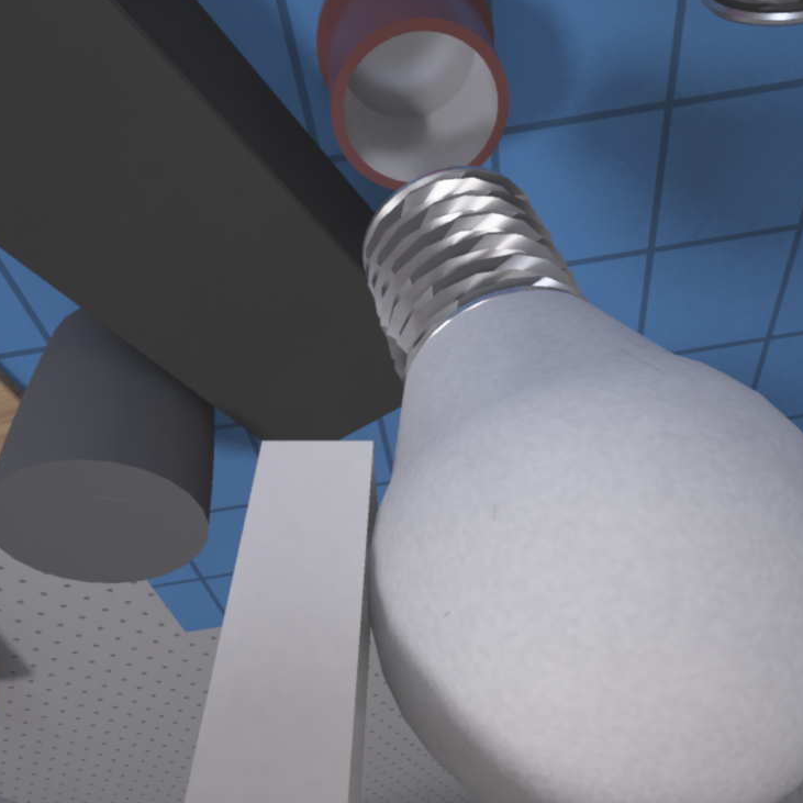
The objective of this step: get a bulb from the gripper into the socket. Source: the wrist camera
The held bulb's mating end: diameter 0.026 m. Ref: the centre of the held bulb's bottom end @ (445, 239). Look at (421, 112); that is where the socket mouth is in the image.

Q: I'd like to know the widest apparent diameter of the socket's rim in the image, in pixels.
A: 157 px

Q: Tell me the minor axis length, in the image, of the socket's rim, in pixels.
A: 148 px

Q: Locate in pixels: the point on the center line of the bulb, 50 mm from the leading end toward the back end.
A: (581, 534)

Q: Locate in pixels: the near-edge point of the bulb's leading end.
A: (431, 172)

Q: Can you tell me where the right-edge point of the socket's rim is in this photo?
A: (496, 92)

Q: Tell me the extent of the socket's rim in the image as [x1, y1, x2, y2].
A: [343, 31, 497, 182]

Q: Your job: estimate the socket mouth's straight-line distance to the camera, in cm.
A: 14.7 cm

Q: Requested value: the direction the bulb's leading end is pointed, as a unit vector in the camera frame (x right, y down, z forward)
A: [-0.27, -0.76, 0.59]

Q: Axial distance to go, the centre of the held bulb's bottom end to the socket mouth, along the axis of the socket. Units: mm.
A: 39 mm

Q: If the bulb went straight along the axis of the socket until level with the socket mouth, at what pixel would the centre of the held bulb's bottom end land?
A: (417, 114)

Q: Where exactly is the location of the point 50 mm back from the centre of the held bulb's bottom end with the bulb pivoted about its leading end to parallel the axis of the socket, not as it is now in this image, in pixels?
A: (511, 525)

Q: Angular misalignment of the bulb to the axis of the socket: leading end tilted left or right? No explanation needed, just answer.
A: left

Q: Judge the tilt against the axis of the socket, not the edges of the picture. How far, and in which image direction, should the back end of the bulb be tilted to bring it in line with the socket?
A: 8° to the left

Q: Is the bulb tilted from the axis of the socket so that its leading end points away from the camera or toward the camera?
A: toward

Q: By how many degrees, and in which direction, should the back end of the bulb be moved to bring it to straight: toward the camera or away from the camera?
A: 7°, toward the camera

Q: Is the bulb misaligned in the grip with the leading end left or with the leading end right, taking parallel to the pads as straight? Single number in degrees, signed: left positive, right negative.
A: 16
